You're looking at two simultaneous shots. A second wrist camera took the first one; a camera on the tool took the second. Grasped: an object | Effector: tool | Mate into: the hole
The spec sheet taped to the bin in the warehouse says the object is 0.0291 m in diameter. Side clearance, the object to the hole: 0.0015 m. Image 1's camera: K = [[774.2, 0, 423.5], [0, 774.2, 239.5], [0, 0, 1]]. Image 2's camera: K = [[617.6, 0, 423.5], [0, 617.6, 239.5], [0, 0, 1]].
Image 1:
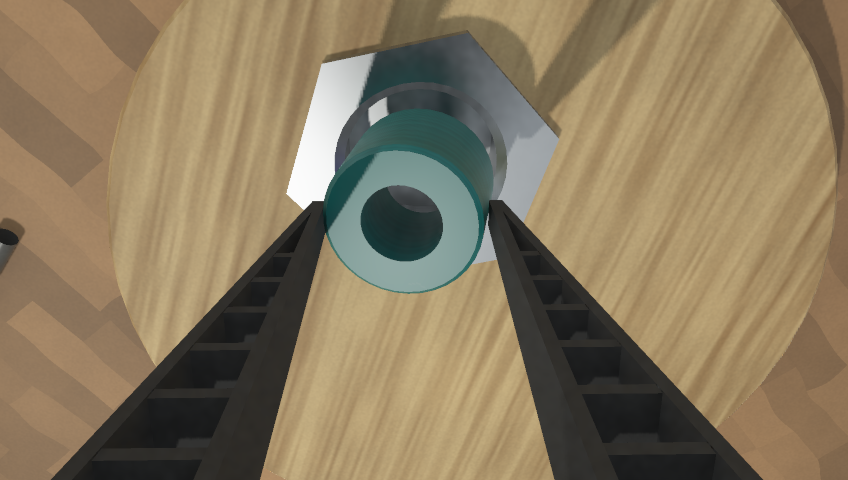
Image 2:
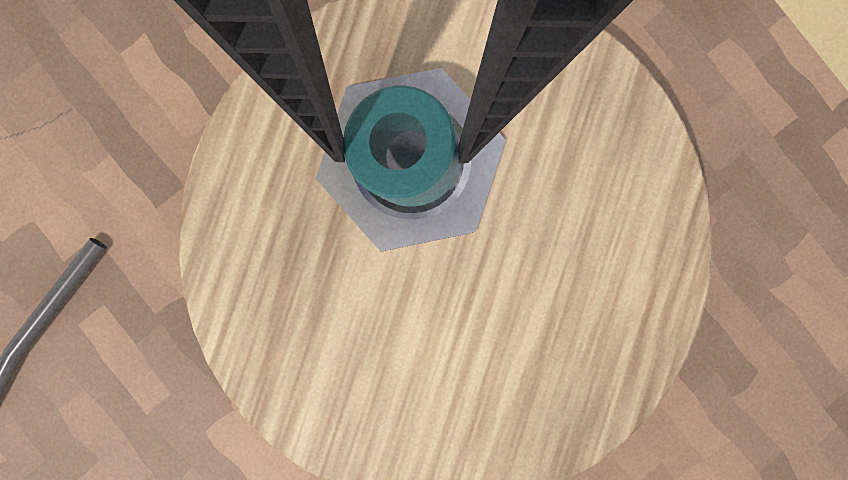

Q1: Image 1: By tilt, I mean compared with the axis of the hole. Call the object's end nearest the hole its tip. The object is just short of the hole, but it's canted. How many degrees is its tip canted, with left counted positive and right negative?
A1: -10°
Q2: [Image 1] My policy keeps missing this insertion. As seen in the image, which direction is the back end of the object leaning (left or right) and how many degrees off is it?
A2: Left, 10 degrees
